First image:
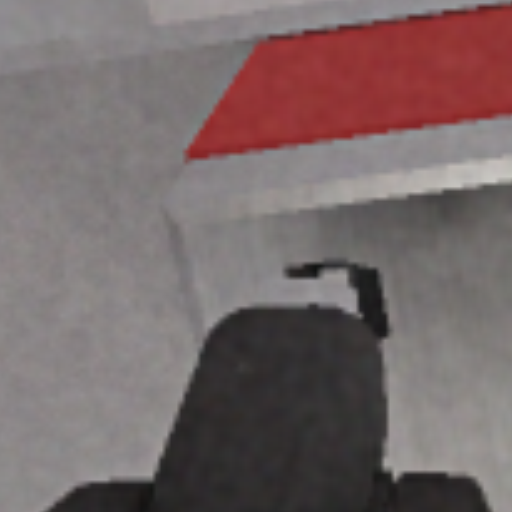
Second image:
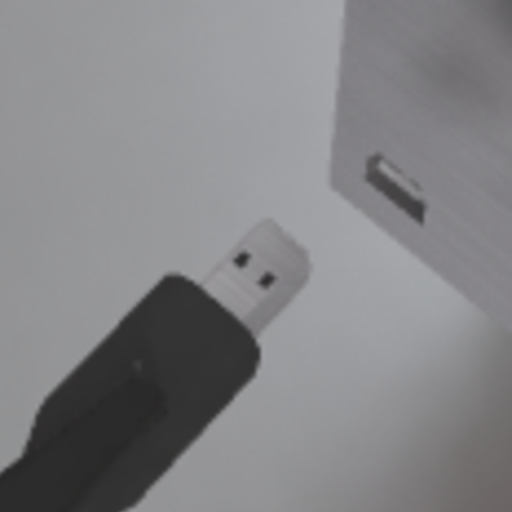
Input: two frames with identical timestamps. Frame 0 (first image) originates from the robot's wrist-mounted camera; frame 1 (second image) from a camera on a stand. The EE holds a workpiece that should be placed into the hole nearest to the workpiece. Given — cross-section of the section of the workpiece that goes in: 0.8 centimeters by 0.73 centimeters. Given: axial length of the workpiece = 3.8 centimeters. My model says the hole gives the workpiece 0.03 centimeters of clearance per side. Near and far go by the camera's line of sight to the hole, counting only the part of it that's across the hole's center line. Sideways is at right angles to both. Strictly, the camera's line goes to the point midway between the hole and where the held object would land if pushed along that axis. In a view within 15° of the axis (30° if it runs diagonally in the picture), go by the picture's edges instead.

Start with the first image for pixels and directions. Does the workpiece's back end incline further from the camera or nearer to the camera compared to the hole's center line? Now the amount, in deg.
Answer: 1.9° further

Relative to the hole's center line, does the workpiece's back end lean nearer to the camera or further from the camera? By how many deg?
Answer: 1.9° further

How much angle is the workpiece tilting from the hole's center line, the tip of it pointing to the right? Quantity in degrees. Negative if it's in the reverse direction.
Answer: -1.7

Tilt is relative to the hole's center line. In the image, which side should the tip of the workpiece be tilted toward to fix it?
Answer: Right

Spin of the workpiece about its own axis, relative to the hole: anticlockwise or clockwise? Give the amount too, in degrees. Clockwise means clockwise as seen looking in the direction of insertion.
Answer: 6.5° clockwise

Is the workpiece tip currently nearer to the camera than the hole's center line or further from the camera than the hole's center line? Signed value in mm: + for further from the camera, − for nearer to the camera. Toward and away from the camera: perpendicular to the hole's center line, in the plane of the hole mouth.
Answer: -3.6
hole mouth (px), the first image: (339, 308)
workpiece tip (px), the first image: (313, 324)
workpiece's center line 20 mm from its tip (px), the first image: (284, 438)
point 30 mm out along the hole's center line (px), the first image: (293, 454)
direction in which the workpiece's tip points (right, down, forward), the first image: [-0.01, -0.49, 0.87]
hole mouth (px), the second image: (395, 185)
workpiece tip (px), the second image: (284, 247)
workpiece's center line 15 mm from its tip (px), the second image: (194, 342)
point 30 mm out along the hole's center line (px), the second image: (211, 368)
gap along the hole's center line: 14.2 mm
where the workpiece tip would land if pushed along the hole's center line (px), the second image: (369, 163)
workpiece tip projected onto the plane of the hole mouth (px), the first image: (334, 265)
